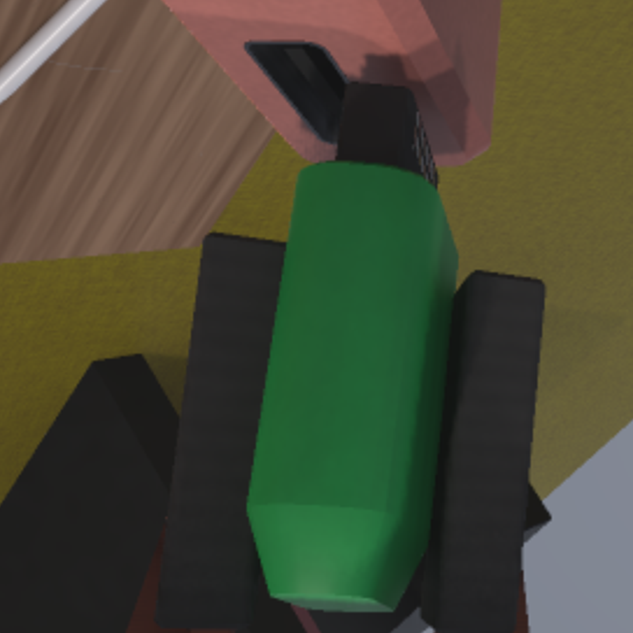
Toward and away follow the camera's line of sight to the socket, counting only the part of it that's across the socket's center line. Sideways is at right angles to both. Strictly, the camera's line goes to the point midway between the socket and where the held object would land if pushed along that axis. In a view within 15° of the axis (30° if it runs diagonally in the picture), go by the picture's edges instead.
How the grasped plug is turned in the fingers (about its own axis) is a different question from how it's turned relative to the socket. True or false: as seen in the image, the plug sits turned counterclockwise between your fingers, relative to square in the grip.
True
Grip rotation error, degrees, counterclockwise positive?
+15°
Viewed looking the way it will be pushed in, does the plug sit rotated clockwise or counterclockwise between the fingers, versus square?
counterclockwise
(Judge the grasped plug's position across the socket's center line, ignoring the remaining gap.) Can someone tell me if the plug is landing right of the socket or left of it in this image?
It's landing right of it.
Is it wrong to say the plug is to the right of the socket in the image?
No
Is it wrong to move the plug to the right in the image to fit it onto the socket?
Yes
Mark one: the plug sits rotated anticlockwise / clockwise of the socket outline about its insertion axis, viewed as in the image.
clockwise
